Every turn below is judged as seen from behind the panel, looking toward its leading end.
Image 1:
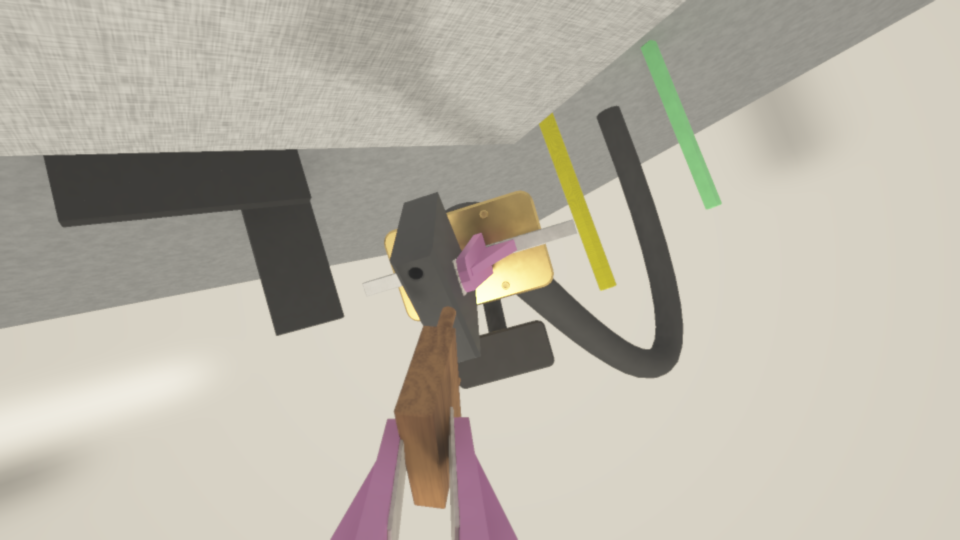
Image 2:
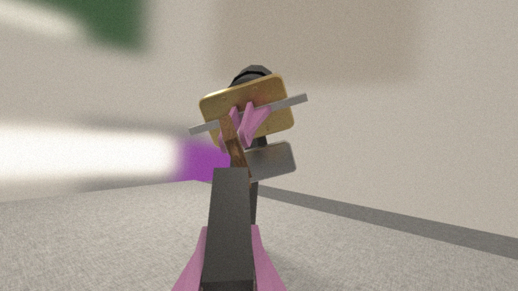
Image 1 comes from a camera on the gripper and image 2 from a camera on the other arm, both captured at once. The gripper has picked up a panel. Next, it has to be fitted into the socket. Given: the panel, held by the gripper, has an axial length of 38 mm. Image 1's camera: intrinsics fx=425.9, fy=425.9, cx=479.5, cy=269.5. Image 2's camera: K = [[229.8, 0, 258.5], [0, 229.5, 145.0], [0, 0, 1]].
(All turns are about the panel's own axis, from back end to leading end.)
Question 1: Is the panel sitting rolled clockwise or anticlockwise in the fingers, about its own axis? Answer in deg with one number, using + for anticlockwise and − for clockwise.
5

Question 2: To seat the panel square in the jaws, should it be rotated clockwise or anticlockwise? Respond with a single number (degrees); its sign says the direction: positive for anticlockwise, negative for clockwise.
-5

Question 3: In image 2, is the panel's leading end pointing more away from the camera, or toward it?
toward

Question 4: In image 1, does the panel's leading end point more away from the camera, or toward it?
away
